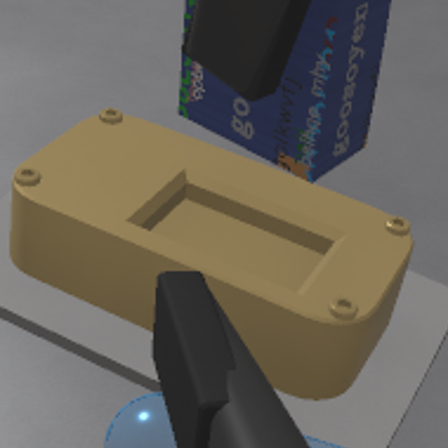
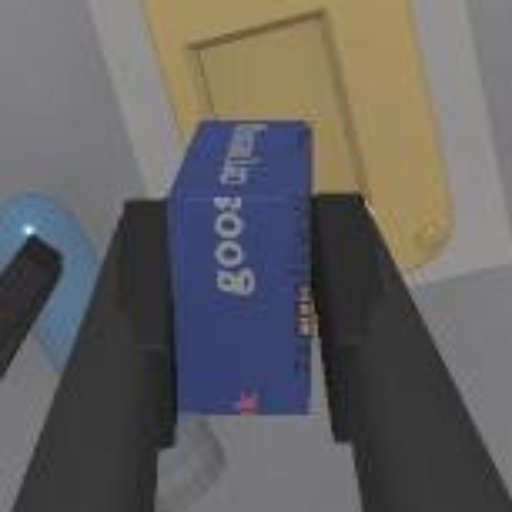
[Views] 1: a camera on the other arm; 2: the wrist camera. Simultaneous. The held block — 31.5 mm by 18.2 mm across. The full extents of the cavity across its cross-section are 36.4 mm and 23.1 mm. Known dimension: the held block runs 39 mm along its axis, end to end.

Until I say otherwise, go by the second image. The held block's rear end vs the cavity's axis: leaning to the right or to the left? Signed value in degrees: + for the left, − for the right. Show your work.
Leading end at [257, 212]
30 mm back along its center line: [245, 283]
If it were straight, that would be at [260, 285]
The difference has a component of 15.5 px to the left
At about 7.1 px/mm, that's 15.5 / 7.1 = 2.2 mm
Its rear end leans asin(2.2 / 30) = 4° that way, so its leading end points to the right
Final answer: +4
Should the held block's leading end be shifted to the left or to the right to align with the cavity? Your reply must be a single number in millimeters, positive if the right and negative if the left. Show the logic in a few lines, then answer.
Leading end at [257, 212], cavity at [281, 131]
Gap along the axis ≈ 27.7 mm
Pushed straight in, it lands at [255, 163]
Its miss has a component of 28.3 px to the left
Scale that way ≈ 5.33 px/mm
Offset = 28.3 / 5.33 = 5.3 mm
Final answer: +5.3
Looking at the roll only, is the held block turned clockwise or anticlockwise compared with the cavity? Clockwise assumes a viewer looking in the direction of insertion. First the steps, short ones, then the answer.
Across its leading end, its midline runs from [203, 213] to [312, 212]
Matched to the cavity, that would run from [205, 224] to [311, 200]
So it's rolled about 13° clockwise
Final answer: clockwise
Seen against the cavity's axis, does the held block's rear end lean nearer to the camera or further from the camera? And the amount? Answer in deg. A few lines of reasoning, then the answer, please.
If it were straight, the held block would be seen about 20° from end-on
It's seen about 20° from end-on
Its rear end leans 20 - 20 = 0°
Final answer: 0°
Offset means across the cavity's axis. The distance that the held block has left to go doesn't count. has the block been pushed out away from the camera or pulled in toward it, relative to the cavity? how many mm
pushed out away from the camera, 5.8 mm
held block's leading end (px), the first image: [271, 130]
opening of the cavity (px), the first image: [239, 226]
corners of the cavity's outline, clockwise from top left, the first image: [138, 220], [188, 174], [337, 233], [297, 286]
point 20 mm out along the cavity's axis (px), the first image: [255, 144]
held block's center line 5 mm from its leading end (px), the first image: [274, 107]
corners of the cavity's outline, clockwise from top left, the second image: [195, 53], [318, 21], [363, 204], [246, 233]
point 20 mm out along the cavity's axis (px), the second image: [285, 163]
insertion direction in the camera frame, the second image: [0.01, -0.35, 0.94]
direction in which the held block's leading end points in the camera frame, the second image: [0.09, -0.34, 0.94]
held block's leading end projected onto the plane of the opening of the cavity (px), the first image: [248, 248]
